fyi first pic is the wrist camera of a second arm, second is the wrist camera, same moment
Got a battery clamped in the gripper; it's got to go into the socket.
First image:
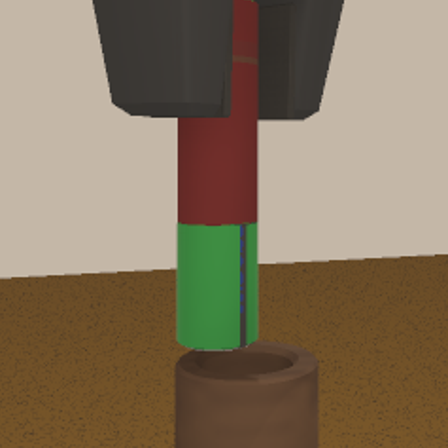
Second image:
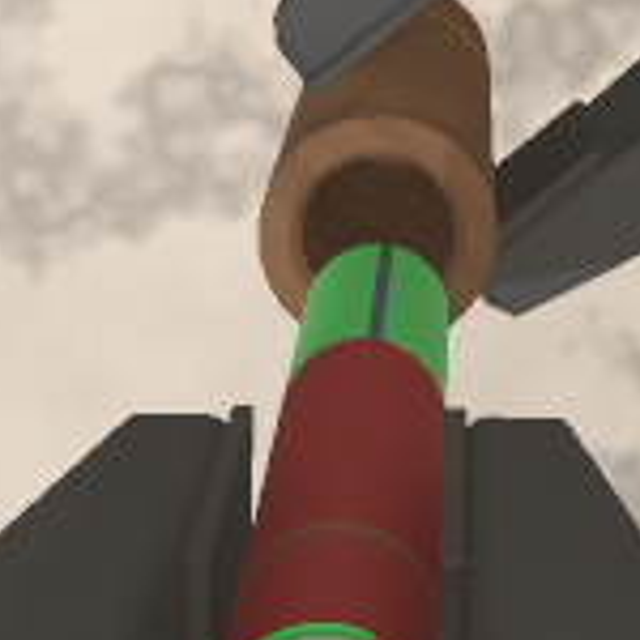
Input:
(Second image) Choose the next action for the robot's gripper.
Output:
Shift the battery 1 mm left and 5 mm towards the camera. Then push it straight in.
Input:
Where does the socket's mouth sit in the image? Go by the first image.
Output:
[247, 358]
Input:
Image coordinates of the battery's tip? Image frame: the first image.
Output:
[217, 340]
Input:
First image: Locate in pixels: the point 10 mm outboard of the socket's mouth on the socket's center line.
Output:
[246, 277]
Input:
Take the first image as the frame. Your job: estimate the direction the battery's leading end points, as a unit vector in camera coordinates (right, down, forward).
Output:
[0.00, 1.00, -0.04]
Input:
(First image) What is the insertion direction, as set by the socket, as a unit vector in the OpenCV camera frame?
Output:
[0.01, 1.00, -0.05]
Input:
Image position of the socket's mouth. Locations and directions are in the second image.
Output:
[377, 236]
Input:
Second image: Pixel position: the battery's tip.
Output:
[377, 312]
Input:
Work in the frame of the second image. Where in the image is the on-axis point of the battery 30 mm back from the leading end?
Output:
[344, 557]
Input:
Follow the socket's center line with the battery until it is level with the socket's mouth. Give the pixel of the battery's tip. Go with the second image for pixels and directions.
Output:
[378, 304]
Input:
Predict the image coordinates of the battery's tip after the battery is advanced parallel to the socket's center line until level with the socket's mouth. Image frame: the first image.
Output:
[217, 352]
